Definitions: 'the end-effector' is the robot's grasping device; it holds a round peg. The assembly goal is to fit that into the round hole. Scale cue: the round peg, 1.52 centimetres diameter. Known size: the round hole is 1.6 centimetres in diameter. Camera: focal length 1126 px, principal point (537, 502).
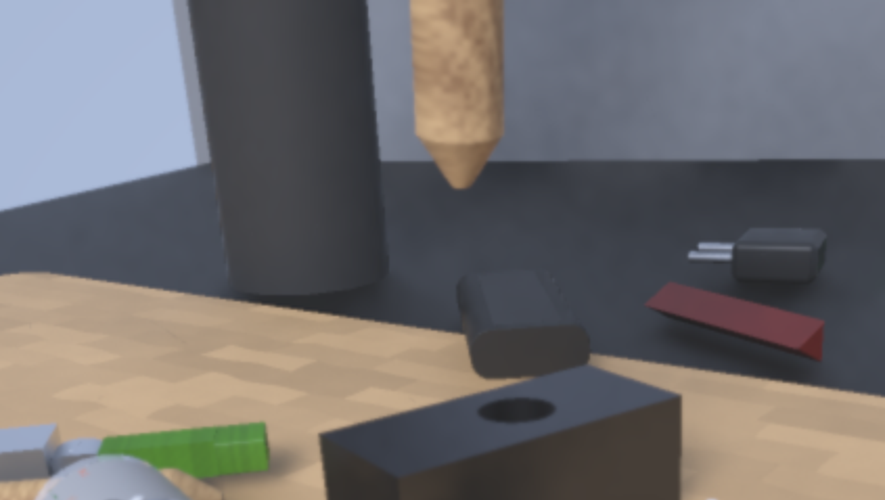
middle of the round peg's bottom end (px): (461, 185)
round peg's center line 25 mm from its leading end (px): (457, 33)
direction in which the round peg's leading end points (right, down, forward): [-0.01, 0.85, 0.52]
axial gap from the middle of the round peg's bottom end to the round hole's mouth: 45.8 mm
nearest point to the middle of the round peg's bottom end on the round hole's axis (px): (505, 175)
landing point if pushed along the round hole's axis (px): (476, 431)
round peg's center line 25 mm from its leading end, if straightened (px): (451, 31)

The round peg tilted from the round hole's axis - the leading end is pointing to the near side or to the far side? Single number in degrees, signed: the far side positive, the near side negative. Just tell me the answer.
8

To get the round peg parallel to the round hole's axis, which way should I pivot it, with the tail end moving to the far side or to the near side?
far side

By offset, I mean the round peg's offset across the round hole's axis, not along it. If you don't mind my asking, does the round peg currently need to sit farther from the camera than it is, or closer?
farther

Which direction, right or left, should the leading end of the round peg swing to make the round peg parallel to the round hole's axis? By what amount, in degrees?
right, 2°
